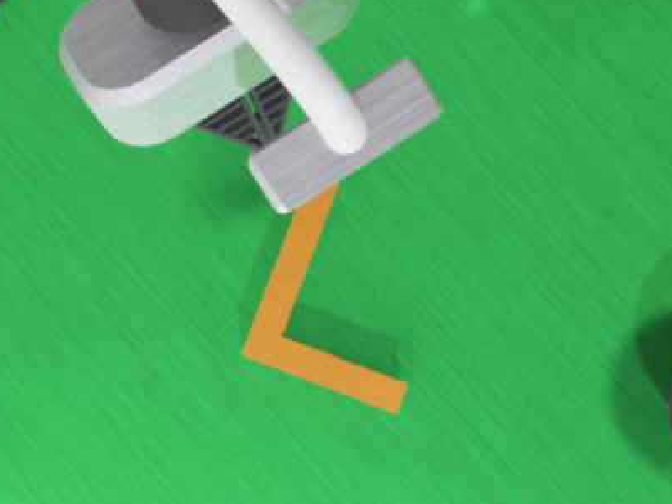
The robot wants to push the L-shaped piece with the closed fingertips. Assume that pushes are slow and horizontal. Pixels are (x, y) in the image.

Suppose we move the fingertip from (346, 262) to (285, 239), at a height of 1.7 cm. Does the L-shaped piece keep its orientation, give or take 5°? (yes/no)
no
